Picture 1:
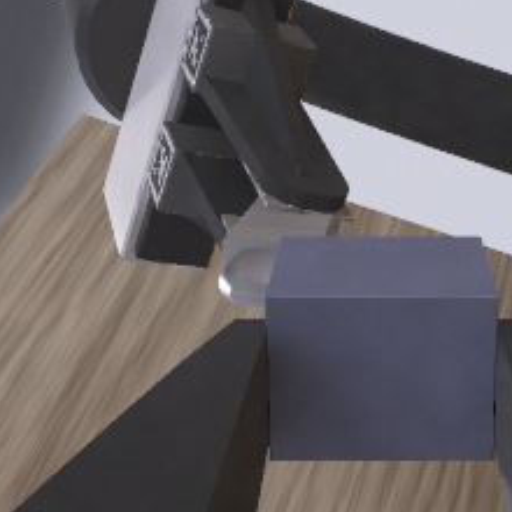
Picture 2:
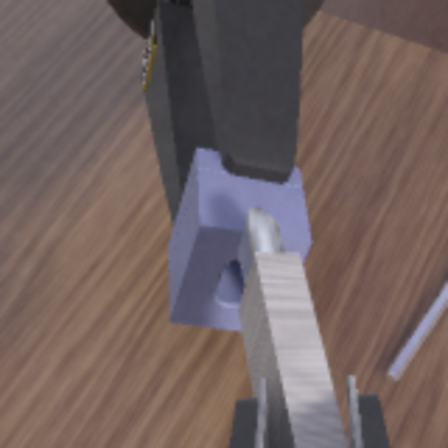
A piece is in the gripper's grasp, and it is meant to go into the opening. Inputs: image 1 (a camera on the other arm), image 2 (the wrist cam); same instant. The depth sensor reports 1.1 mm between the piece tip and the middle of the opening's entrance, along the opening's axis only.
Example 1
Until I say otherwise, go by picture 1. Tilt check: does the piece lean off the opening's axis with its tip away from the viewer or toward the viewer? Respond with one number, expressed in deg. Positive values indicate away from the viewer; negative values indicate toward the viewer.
-5
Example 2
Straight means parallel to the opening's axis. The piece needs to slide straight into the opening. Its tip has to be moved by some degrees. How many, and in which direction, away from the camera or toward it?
5 degrees, away from the camera.
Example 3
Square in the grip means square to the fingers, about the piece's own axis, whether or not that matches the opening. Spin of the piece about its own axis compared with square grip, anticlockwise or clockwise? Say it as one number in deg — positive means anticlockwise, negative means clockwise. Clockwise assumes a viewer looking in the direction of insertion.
-15
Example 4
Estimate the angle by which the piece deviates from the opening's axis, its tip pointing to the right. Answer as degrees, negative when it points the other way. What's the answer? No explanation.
-3
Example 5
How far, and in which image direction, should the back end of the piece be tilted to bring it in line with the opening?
3° to the left
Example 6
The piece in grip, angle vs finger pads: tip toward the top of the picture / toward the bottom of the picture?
Up
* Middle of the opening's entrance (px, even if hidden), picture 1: (381, 309)
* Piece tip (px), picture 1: (254, 294)
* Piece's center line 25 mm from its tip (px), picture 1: (276, 255)
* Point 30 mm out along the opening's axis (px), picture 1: (381, 244)
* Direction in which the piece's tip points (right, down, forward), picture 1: [-0.03, 0.13, -0.99]
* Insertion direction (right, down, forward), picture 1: [0.00, 0.22, -0.97]
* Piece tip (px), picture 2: (254, 219)
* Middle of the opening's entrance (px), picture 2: (238, 284)
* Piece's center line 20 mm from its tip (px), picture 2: (271, 300)
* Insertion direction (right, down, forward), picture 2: [-0.15, -0.74, 0.65]
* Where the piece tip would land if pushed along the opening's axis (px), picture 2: (253, 215)
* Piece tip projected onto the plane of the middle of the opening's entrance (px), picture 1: (253, 297)
